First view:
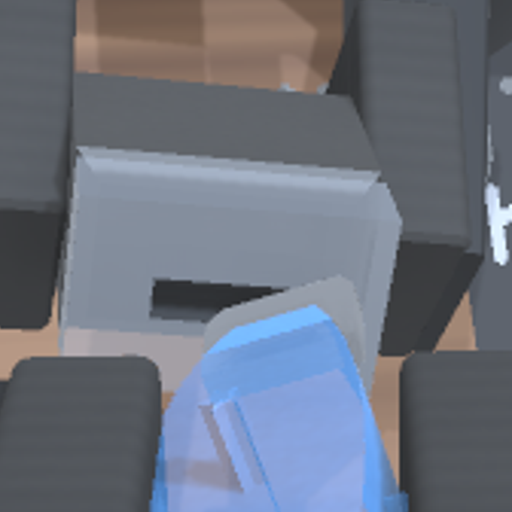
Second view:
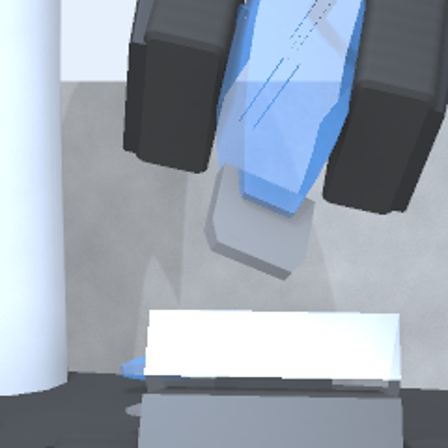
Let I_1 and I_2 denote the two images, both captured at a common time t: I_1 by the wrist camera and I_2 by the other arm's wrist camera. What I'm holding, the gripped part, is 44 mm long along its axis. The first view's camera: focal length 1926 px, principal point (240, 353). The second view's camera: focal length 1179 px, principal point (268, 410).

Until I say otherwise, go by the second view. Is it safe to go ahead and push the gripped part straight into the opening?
No. Tilt the gripped part's rear end 7° to the left, pivoting on its leading end. Roll it 26° clockwise, as seen from its rear end. Move the gripped part 2.3 mm to the right and 3.7 mm further from the camera. Then push it straight in.

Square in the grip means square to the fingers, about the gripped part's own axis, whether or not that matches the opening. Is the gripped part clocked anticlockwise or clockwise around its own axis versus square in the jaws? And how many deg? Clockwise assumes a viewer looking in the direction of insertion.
17° anticlockwise
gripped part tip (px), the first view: (284, 304)
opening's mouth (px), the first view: (228, 304)
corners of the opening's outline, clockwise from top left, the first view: (153, 278), (308, 290), (302, 329), (148, 318)
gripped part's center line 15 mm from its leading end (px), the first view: (281, 427)
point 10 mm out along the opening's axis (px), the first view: (244, 380)
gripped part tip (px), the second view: (251, 261)
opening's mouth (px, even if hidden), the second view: (275, 354)
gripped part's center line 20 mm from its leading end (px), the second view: (285, 93)
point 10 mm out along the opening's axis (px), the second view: (277, 261)
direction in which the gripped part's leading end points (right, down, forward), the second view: [-0.15, 0.86, -0.48]
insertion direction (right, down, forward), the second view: [-0.03, 0.87, -0.49]
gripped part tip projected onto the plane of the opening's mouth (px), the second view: (248, 330)
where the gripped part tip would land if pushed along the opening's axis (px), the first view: (271, 253)
